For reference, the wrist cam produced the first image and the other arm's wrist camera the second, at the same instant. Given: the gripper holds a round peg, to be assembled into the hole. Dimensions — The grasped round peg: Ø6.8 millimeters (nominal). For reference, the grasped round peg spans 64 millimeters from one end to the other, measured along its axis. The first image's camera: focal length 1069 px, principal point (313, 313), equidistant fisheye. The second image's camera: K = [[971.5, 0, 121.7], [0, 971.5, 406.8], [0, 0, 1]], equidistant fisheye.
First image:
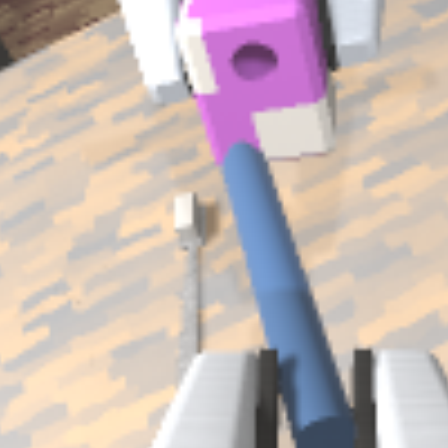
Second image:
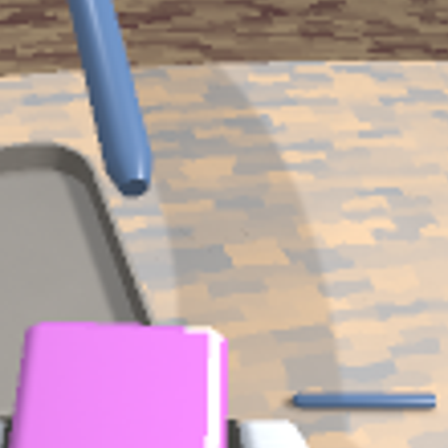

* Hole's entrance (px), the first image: (254, 62)
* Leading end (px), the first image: (241, 153)
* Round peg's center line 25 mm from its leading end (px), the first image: (267, 241)
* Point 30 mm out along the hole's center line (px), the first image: (241, 167)
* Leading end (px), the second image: (134, 188)
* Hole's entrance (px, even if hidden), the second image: (119, 359)
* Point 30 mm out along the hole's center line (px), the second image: (134, 174)
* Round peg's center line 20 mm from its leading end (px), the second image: (109, 82)
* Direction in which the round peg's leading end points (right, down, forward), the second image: [0.18, 0.90, -0.40]
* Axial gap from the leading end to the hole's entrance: 27.0 mm
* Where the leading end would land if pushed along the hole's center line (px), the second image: (120, 357)
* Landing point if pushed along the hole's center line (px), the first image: (253, 60)
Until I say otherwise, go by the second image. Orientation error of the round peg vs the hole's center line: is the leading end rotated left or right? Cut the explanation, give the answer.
Right
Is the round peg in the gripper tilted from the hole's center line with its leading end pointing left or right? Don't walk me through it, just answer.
Right
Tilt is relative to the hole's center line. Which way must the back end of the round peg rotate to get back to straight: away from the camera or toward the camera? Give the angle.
Away from the camera, 5°
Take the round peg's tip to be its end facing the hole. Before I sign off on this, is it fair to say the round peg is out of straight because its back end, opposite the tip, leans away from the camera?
No
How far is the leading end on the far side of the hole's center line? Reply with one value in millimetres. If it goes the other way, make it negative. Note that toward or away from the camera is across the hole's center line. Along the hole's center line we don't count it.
-0.4
